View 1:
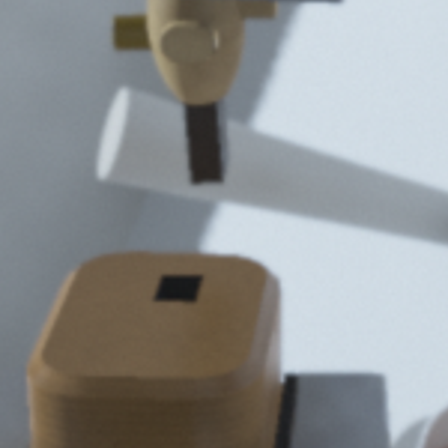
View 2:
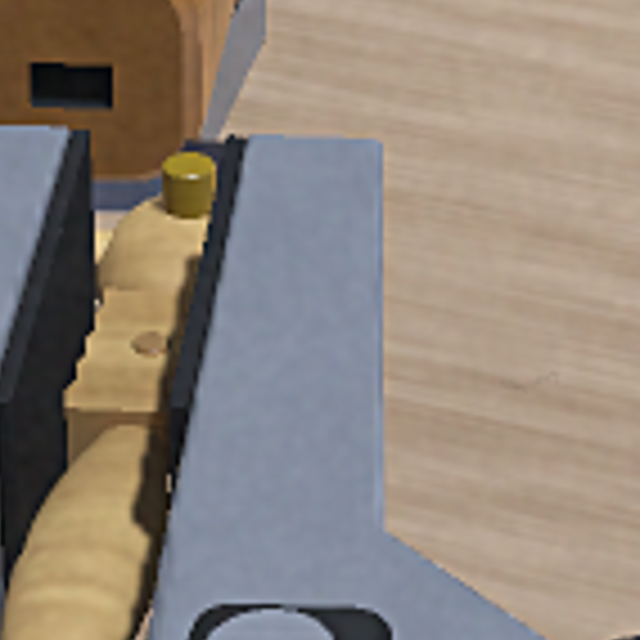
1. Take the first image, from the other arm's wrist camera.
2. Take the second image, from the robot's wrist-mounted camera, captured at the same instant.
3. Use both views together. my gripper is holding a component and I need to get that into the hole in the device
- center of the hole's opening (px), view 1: (178, 288)
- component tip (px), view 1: (210, 173)
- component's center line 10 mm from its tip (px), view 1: (197, 33)
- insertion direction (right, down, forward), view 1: [-0.04, 0.92, 0.38]
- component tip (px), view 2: (223, 159)
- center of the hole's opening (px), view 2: (71, 86)
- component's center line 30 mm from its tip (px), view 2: (110, 502)
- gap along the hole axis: 4.7 mm
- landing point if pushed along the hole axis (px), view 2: (235, 112)
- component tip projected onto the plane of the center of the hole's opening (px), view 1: (211, 237)
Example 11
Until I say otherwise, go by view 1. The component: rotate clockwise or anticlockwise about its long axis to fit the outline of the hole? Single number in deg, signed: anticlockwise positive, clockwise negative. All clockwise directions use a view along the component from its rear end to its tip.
0
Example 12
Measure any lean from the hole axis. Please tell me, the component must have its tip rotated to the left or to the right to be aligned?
To the left.
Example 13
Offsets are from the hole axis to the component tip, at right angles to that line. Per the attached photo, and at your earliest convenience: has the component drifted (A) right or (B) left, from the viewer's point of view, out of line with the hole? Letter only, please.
A
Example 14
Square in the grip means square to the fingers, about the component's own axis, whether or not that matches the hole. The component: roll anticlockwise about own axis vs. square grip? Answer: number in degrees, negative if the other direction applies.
0
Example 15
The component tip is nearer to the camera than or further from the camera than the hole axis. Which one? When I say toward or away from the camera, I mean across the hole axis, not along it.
further
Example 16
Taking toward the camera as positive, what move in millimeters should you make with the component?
8.3 mm
